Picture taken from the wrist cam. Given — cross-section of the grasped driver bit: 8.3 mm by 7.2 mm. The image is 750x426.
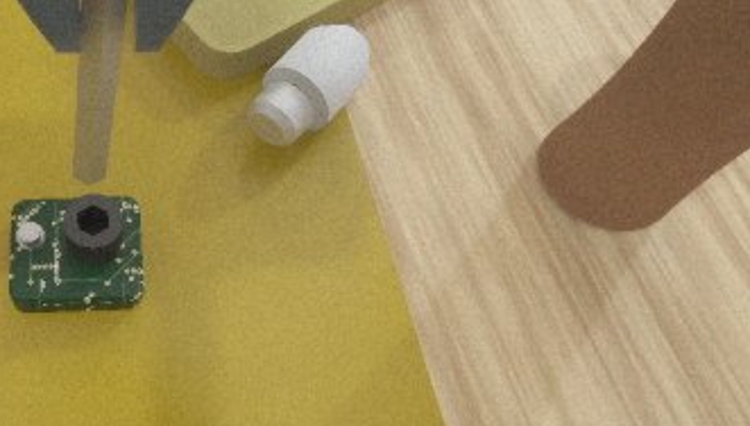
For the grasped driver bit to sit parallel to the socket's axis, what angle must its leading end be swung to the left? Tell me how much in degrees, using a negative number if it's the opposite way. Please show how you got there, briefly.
Leading end at [89, 170]
50 mm back along its center line: [103, 7]
If it were straight, that would be at [77, 13]
The difference has a component of 26.2 px to the right
At about 6.17 px/mm, that's 26.2 / 6.17 = 4.2 mm
Its top leans asin(4.2 / 50) = 5° that way, so its leading end points to the left
=> -5
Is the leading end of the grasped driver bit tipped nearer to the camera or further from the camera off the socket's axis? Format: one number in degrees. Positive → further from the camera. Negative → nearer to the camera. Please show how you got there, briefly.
Leading end at [89, 170]
50 mm back along its center line: [103, 7]
If it were straight, that would be at [77, 13]
The difference has a component of 4.9 px further from the camera
At about 4.72 px/mm, that's 4.9 / 4.72 = 1.0 mm
Its top leans asin(1.0 / 50) = 1° that way, so its leading end points nearer to the camera
=> -1
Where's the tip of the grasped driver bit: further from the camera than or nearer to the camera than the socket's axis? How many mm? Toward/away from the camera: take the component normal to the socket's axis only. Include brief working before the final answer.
Leading end at [89, 170], socket at [92, 220]
Gap along the axis ≈ 28.3 mm
Pushed straight in, it lands at [93, 227]
Its miss has a component of 6.9 px nearer to the camera
Scale that way ≈ 3.49 px/mm
Offset = 6.9 / 3.49 = 2.0 mm
=> 2.0 mm nearer
